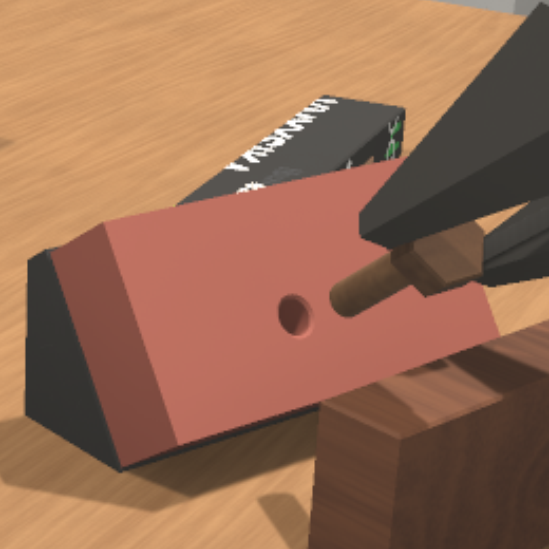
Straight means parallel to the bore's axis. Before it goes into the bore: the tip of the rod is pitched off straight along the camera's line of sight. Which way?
Away from the lens

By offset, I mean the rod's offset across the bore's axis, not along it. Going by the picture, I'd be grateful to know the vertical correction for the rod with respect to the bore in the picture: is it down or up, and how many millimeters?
Up, 1 mm

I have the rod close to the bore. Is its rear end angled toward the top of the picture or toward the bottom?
Top

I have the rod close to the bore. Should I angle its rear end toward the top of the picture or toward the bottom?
Bottom

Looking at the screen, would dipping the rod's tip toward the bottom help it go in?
No

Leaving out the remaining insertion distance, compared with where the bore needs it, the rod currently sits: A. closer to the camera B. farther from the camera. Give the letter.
A

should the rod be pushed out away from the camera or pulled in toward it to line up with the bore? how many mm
pushed out away from the camera, 4 mm

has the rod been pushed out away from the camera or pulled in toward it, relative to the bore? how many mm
pulled in toward the camera, 4 mm
